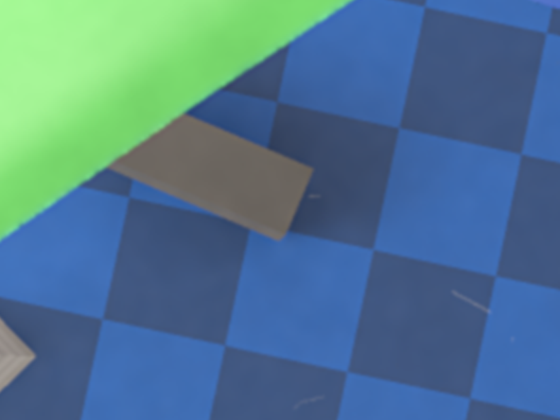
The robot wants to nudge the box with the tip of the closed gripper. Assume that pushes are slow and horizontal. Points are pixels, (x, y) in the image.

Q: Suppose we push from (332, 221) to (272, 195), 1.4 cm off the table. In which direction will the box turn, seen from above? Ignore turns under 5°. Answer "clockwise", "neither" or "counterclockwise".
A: neither
